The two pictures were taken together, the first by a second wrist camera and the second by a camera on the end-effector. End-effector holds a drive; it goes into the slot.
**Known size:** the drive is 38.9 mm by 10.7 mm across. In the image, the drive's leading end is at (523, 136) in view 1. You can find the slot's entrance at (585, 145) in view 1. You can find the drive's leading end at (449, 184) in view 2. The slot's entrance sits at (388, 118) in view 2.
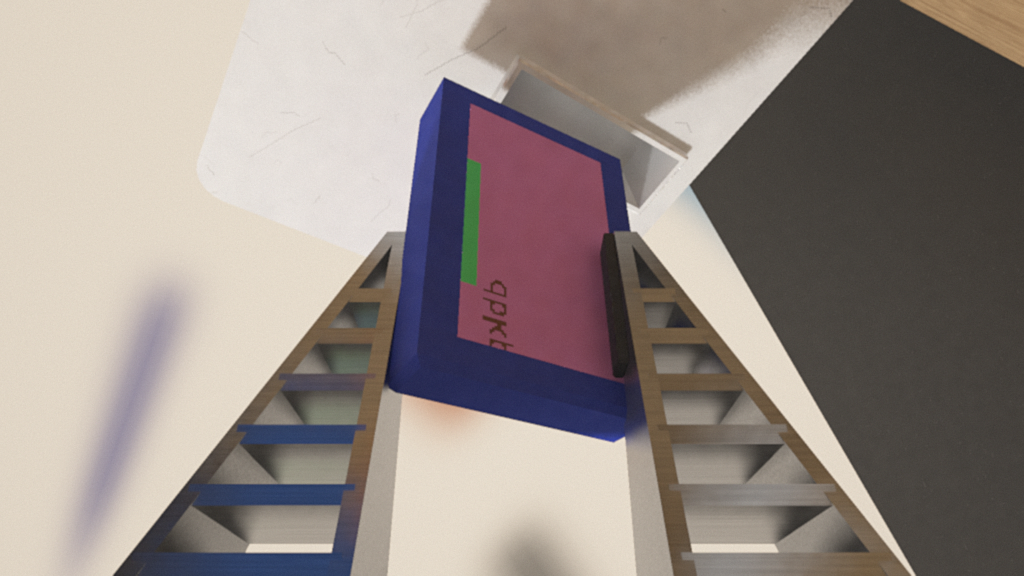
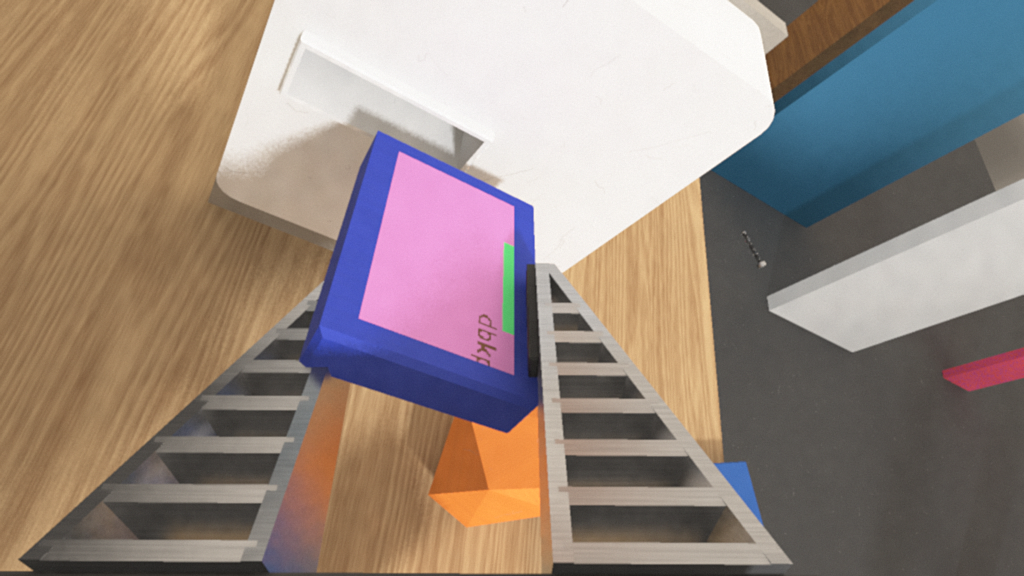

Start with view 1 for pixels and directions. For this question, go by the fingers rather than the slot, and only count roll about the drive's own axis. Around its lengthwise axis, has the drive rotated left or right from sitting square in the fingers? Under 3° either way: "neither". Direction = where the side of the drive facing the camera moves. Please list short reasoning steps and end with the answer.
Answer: Across its leading end, its midline runs from (437, 97) to (599, 170)
Square in the fingers, that would run from (429, 136) to (617, 135)
So it's rolled about 30° right
Answer: right

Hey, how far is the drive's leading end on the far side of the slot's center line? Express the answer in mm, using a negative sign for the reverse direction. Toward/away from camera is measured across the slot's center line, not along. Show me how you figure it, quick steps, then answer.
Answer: View 1: leading end at (523, 136), slot at (585, 145)
View 2: leading end at (449, 184), slot at (388, 118)
Let g be the gap along the axis, d the offset away from view 1's camera, and s the offset to the right in view 1
s ≈ -11.7 mm
In view 1 it looks -6.3 mm out along the axis: 0.51 g + 0.86 d + 0.07 s = -6.3
In view 2 it looks 9.6 mm out along the axis: 0.72 g - 0.55 d + 0.43 s = 9.6
Solving: g = 10.6 mm, d = -12.7 mm
Answer: -12.7

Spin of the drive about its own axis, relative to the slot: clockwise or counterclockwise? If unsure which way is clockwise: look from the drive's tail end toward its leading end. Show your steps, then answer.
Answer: Across its leading end, its midline runs from (437, 97) to (599, 170)
Matched to the slot, that would run from (439, 94) to (596, 172)
So it's rolled about 2° counterclockwise
Answer: counterclockwise

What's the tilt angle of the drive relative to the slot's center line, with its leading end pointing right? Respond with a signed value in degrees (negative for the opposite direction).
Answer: 9

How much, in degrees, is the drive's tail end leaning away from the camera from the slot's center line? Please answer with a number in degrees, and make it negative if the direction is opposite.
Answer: 12

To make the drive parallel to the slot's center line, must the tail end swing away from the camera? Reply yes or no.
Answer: no

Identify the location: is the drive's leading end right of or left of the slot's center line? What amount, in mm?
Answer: left, 11.7 mm

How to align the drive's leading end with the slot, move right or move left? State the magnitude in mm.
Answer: right, 11.7 mm
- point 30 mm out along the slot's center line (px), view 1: (615, 224)
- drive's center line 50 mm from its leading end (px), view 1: (527, 363)
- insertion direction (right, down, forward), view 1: [-0.09, -0.65, 0.75]
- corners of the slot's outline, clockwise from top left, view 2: (305, 48), (484, 141), (455, 175), (286, 93)
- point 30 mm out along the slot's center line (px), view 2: (358, 222)
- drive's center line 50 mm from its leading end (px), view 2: (427, 354)
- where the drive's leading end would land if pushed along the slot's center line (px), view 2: (456, 150)
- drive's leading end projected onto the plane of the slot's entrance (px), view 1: (517, 111)
